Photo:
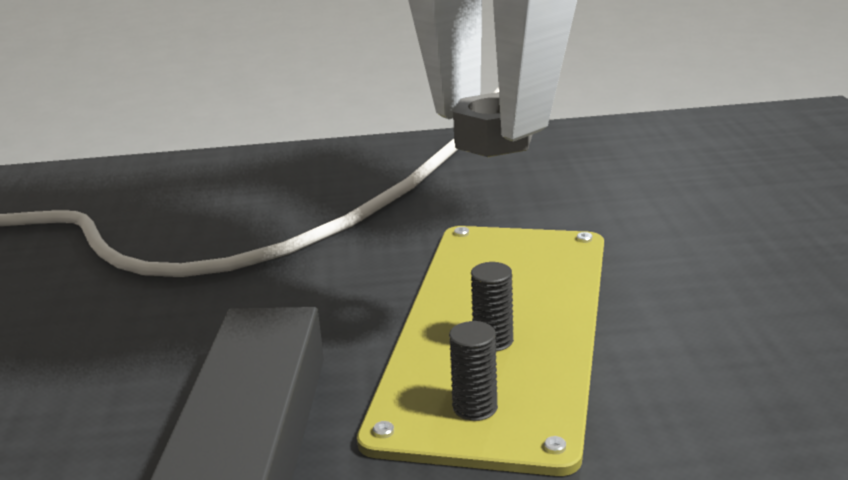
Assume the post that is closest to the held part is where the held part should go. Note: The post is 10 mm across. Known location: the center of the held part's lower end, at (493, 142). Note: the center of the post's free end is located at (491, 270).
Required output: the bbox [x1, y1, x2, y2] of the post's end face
[470, 261, 512, 280]
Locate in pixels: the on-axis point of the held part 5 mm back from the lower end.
(493, 120)
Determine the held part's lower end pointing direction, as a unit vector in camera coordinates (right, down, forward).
[0.05, 0.89, 0.45]
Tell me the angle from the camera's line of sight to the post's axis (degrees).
61°
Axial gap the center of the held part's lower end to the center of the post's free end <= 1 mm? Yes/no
No
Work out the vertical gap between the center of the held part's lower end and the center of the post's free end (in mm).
30.3 mm
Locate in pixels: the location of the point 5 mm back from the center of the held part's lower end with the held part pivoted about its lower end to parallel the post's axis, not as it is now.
(493, 120)
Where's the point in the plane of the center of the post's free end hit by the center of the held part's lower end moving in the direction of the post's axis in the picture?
(496, 263)
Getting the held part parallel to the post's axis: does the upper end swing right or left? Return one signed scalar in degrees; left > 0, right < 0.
0
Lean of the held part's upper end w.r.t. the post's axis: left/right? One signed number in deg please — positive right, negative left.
0
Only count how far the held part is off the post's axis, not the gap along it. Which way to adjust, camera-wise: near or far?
Near.
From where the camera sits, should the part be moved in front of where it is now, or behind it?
in front
